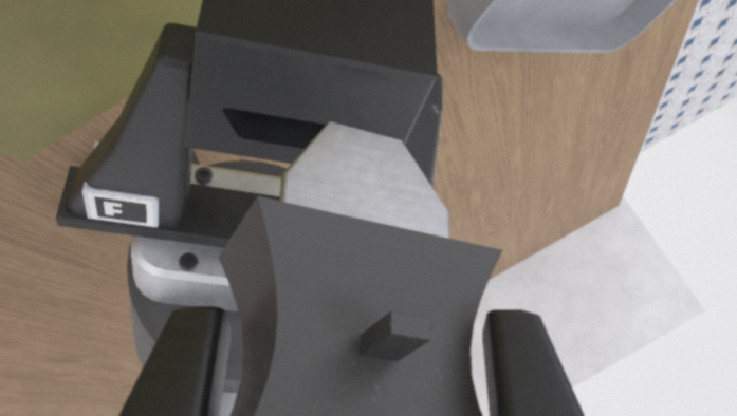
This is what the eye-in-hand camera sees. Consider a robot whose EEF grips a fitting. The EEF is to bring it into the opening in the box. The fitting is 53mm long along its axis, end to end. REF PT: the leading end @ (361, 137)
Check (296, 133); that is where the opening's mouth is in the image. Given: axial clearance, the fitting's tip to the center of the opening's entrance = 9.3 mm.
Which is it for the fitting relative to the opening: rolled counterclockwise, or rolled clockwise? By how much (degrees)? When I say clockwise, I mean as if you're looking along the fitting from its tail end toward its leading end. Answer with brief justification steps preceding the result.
Across its leading end, its midline runs from (325, 127) to (396, 146)
Matched to the opening, that would run from (323, 131) to (398, 143)
So it's rolled about 10° clockwise
=> 10° clockwise
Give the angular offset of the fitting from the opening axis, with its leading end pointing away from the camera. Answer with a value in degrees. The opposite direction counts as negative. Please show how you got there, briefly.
Leading end at (361, 137)
30 mm back along its center line: (356, 316)
If it were straight, that would be at (357, 310)
The difference has a component of 6.9 px away from the camera
At about 3.16 px/mm, that's 6.9 / 3.16 = 2.2 mm
Its tail end leans asin(2.2 / 30) = 4° that way, so its leading end points toward the camera
=> -4
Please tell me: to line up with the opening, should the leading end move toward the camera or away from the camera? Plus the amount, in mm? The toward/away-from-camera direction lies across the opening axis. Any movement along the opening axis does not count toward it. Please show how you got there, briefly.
Leading end at (361, 137), opening at (296, 133)
Gap along the axis ≈ 9.3 mm
Pushed straight in, it lands at (362, 93)
Its miss has a component of 44.2 px toward the camera
Scale that way ≈ 3.71 px/mm
Offset = 44.2 / 3.71 = 11.9 mm
=> 11.9 mm away
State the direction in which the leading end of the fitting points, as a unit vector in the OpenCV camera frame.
[0.01, -0.84, 0.54]
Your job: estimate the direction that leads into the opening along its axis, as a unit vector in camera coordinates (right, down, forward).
[0.01, -0.80, 0.60]
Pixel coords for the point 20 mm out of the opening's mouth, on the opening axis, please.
(287, 229)
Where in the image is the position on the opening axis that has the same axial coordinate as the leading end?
(292, 176)
